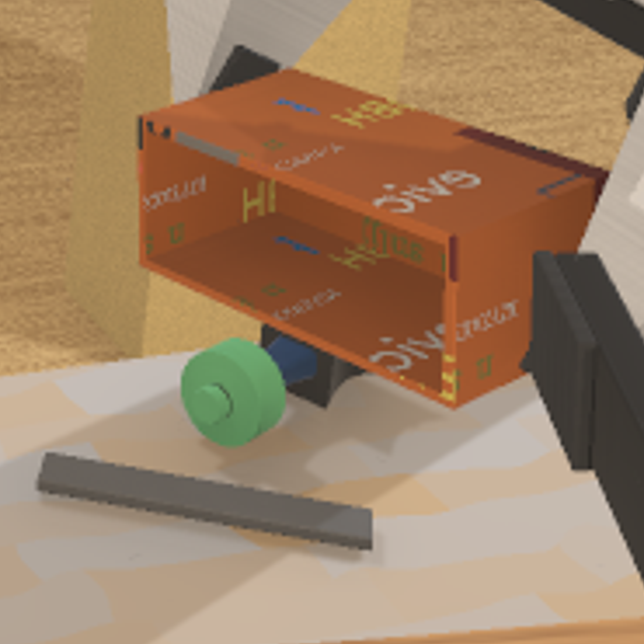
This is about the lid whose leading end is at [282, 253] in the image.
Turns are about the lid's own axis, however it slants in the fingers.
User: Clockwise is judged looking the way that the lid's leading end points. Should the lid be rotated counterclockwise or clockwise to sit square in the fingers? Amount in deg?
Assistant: Counterclockwise, 15°

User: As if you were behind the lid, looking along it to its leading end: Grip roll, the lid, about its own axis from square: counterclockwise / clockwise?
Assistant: Clockwise

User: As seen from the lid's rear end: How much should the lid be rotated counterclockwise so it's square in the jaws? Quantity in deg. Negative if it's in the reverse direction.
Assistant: +15
